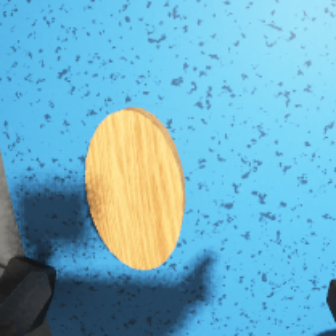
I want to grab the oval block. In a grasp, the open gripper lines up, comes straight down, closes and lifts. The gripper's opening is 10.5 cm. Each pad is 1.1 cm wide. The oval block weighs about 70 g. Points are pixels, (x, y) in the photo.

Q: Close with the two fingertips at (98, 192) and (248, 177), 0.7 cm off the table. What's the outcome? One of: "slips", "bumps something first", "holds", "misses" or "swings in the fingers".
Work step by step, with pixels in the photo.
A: Way in: a finger hits the oval block at (91, 193).
Answer: bumps something first
